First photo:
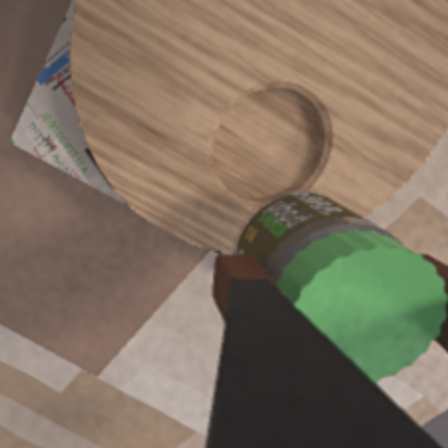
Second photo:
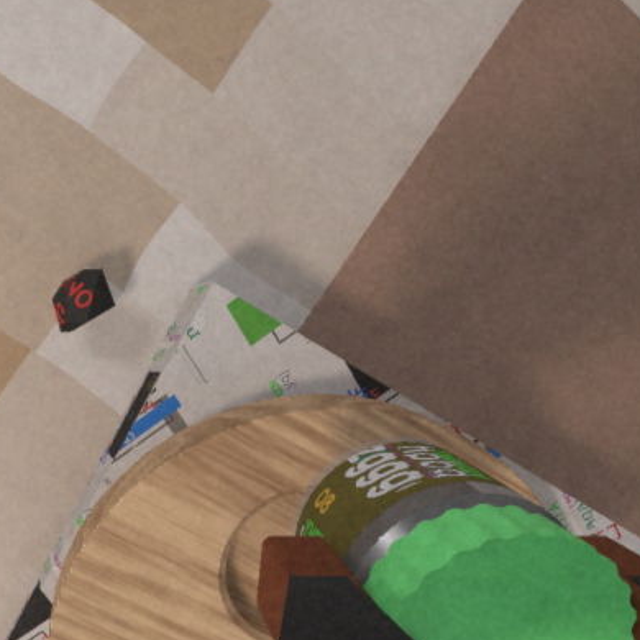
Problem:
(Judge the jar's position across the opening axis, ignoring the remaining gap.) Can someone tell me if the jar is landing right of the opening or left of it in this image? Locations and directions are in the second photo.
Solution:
It's landing right of it.
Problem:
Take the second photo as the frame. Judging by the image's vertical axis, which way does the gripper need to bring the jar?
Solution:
Down
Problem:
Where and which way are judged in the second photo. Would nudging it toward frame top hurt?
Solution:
Yes
